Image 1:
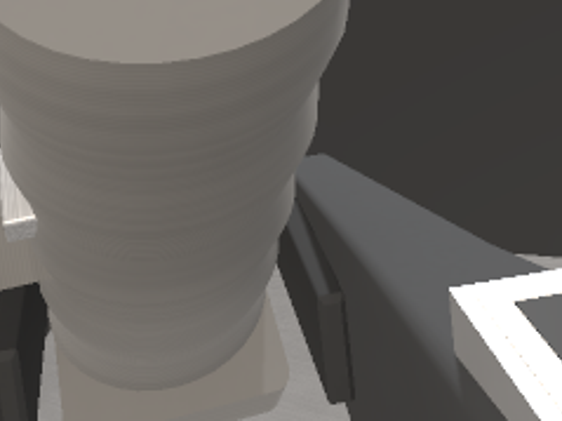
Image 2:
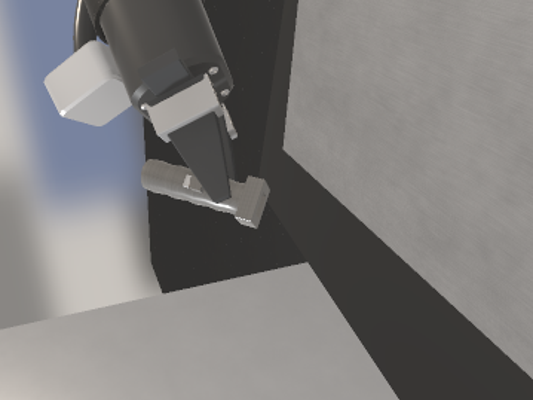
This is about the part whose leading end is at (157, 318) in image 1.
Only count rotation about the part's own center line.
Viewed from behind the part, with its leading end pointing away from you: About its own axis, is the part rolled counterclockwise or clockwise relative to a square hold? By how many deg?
4° counterclockwise
